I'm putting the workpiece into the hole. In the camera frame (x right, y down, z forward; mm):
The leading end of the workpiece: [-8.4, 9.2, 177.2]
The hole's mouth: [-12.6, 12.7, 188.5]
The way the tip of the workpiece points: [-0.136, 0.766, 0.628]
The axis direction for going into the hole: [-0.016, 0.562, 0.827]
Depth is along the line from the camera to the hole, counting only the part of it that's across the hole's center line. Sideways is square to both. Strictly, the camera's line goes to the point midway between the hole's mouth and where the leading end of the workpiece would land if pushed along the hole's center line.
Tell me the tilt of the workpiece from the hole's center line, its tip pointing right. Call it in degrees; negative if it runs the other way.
-8
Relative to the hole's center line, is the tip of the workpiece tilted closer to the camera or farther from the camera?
Closer
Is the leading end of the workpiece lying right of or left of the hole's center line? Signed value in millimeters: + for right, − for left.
+3.8
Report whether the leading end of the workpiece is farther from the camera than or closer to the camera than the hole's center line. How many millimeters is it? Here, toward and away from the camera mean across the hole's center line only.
3.7 mm closer
